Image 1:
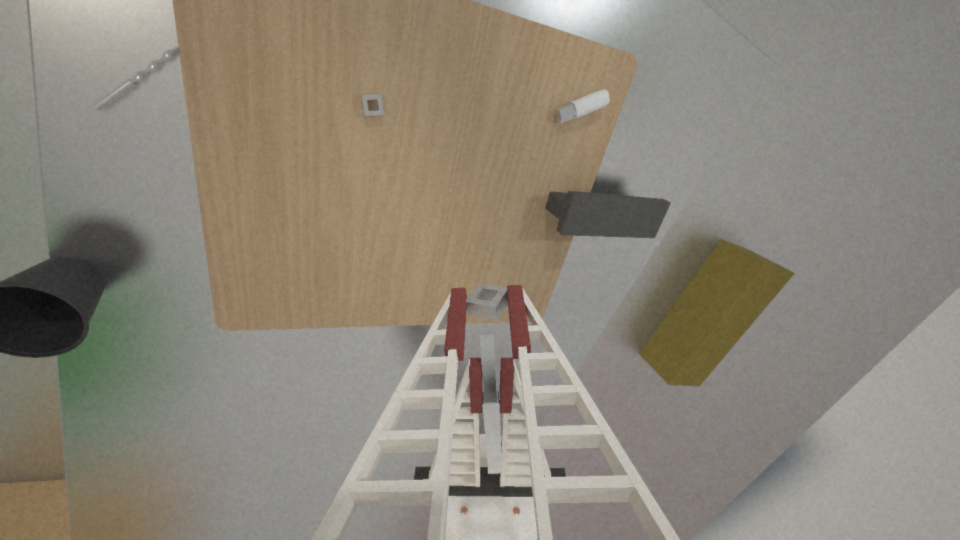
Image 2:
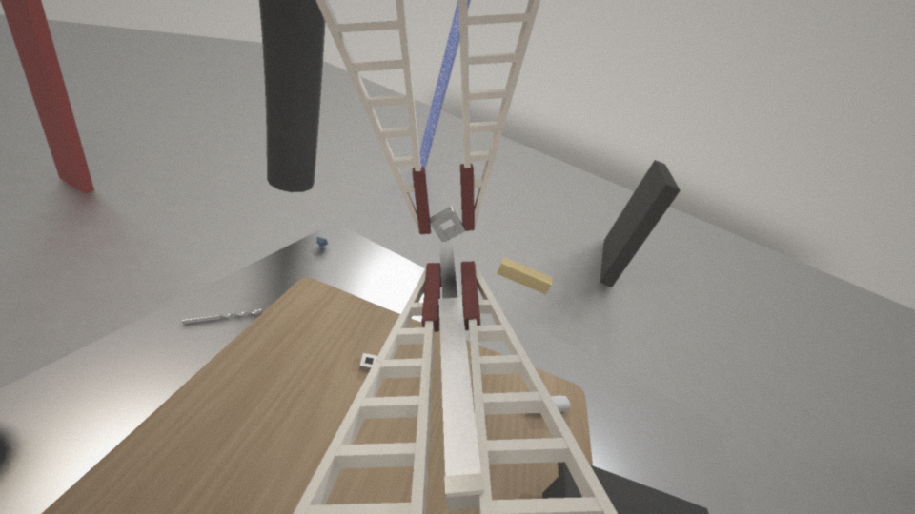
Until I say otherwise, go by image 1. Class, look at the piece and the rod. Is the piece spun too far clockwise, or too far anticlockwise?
clockwise
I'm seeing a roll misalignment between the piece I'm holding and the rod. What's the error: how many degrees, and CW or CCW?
25° CW
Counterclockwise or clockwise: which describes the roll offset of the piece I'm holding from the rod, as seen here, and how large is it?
Clockwise, 25°.
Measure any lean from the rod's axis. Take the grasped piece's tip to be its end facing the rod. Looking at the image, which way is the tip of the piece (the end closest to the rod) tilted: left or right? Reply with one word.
right
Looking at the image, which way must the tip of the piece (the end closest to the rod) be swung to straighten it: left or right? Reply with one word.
left
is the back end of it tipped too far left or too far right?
left
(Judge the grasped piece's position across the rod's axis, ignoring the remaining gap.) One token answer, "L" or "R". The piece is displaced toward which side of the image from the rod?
R
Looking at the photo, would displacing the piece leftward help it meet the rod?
Yes
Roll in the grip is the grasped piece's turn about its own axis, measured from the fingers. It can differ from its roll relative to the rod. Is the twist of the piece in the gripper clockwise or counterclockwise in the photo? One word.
clockwise
